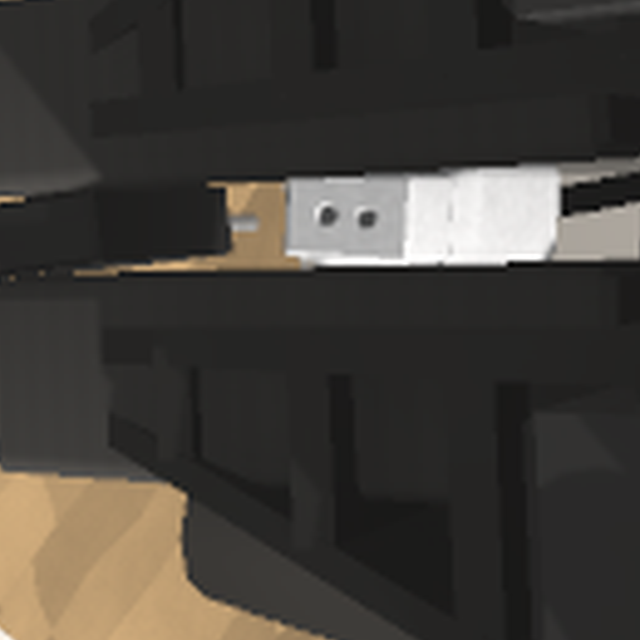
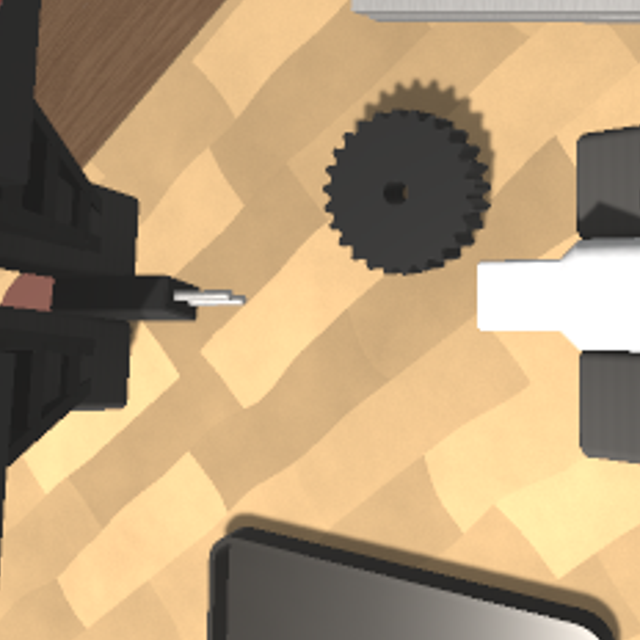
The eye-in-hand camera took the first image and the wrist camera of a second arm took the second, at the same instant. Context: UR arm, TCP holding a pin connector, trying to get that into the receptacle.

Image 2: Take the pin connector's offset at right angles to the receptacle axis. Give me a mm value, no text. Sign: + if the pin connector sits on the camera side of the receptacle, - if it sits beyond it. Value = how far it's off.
2.9
